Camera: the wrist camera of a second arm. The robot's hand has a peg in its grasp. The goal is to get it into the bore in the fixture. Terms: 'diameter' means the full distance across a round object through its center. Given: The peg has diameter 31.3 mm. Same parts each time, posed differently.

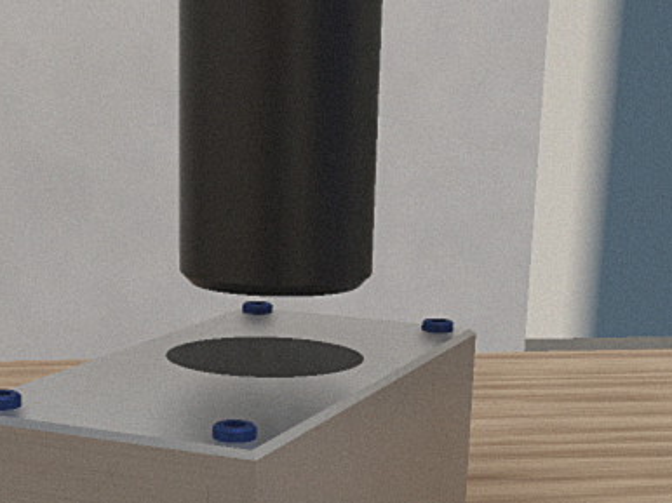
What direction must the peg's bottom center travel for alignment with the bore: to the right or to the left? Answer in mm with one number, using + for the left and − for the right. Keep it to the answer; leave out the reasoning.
1.5
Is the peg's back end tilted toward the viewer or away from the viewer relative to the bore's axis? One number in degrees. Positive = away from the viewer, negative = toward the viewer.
0
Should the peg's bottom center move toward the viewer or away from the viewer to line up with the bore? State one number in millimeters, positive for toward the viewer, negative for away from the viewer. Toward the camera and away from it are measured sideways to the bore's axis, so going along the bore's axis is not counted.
7.3
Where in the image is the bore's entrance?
(265, 355)
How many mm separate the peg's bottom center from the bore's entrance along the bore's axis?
10.5 mm

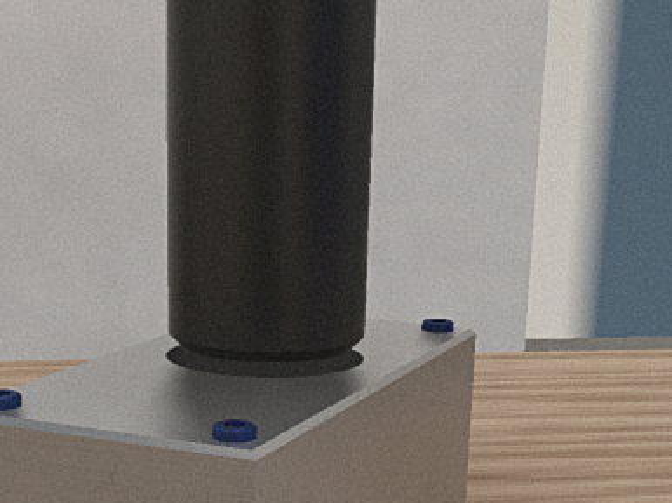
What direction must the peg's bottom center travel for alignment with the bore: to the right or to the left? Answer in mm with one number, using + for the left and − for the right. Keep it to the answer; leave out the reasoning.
0.2
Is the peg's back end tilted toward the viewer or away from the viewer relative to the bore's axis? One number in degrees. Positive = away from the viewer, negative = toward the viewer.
0
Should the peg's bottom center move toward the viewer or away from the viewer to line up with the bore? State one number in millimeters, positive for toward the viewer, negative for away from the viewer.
-0.1
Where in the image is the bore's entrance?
(265, 355)
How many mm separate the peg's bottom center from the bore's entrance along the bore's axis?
1.9 mm

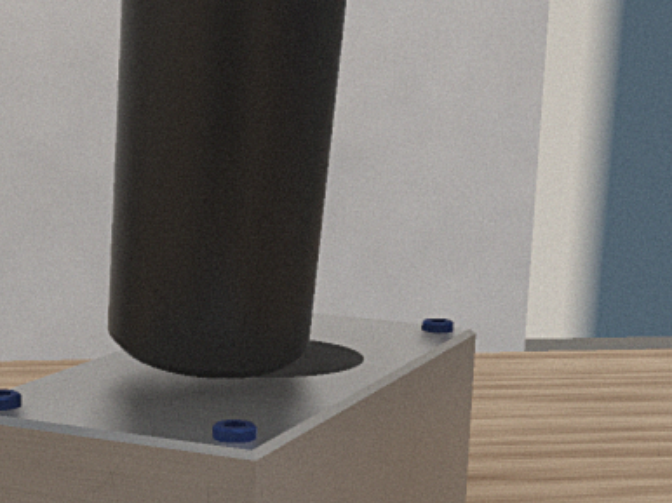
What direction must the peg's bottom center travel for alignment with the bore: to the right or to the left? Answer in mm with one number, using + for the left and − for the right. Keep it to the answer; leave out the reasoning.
-9.0
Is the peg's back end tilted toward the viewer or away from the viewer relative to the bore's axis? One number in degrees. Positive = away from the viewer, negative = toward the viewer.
-9
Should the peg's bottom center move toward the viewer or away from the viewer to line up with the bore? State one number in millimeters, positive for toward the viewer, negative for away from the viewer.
-5.0
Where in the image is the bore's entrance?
(265, 355)
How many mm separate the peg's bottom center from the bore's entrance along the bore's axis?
2.5 mm

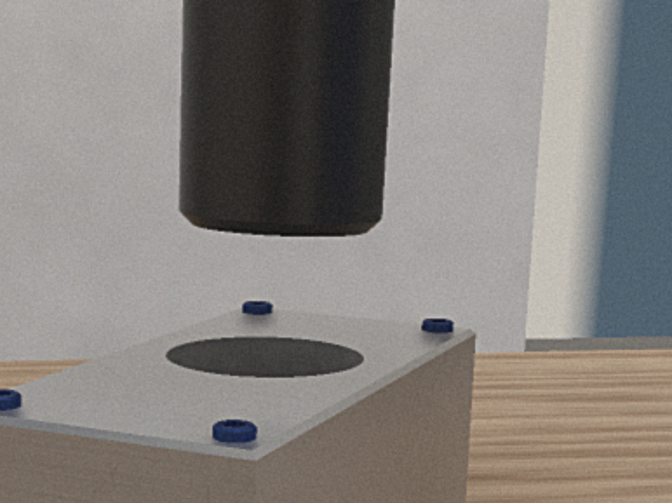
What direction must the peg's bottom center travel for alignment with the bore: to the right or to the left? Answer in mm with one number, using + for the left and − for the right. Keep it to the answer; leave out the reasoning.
2.0
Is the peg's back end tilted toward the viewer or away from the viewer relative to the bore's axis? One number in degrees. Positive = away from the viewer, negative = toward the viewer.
1
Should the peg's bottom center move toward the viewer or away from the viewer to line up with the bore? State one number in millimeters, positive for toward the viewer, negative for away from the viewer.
-2.6
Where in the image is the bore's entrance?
(265, 355)
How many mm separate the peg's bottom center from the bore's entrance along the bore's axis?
20.7 mm

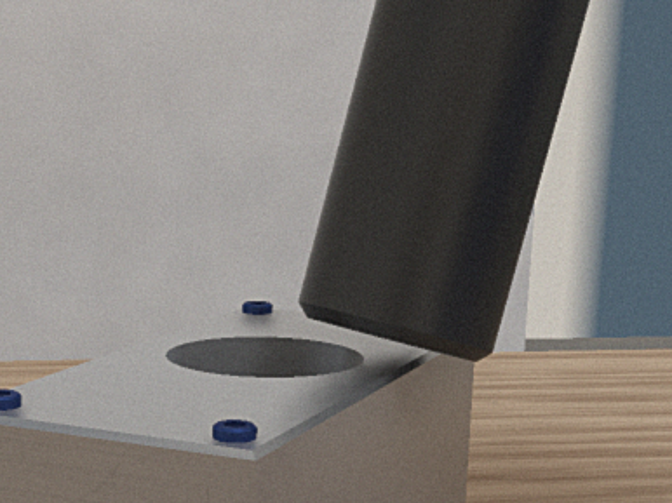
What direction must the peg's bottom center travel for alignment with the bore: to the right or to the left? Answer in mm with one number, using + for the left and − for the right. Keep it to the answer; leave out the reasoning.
19.9
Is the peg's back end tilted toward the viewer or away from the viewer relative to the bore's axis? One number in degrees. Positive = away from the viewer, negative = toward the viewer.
11
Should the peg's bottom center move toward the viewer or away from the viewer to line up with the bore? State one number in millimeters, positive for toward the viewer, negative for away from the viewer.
-5.2
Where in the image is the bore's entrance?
(265, 355)
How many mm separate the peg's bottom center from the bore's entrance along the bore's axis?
4.1 mm

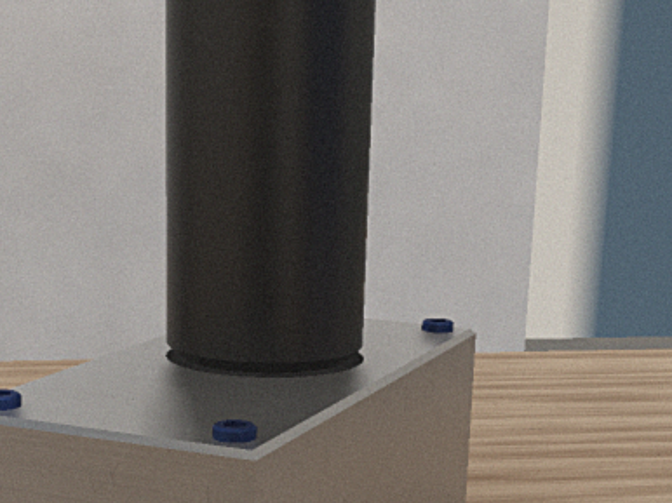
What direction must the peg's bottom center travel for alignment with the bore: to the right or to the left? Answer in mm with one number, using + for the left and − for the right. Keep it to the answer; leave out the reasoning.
-0.1
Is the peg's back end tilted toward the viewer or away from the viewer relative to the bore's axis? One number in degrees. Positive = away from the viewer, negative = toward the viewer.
0
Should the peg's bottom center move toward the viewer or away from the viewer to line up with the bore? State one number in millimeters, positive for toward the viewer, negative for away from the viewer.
0.1
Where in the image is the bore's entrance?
(265, 355)
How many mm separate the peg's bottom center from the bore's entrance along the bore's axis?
0.2 mm

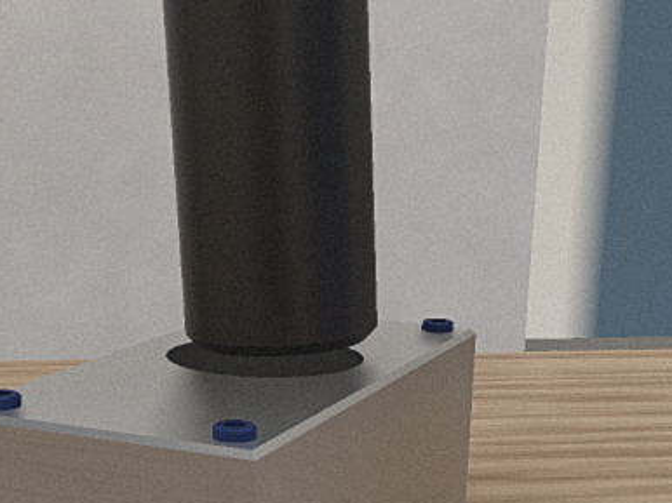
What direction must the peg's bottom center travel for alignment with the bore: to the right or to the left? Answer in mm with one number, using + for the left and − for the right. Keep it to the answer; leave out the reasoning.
2.7
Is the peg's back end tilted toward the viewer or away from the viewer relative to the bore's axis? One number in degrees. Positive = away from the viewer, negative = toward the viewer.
1
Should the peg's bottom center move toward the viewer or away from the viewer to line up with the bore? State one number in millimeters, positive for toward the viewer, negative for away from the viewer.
5.1
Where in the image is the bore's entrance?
(265, 355)
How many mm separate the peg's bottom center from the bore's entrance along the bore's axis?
1.6 mm

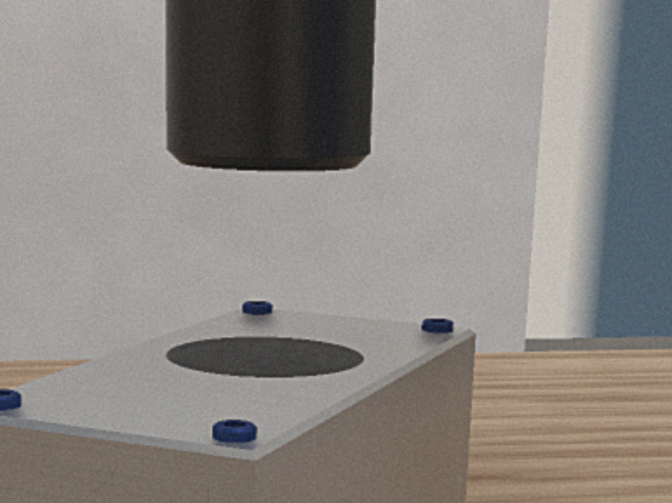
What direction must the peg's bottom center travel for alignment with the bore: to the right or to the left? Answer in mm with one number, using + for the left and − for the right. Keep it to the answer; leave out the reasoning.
0.0
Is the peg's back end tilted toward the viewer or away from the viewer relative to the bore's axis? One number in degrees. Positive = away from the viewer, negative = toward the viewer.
0
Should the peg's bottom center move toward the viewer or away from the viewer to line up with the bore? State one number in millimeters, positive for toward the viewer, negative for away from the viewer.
0.0
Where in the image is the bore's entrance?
(265, 355)
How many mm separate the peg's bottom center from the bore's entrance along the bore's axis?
30.0 mm
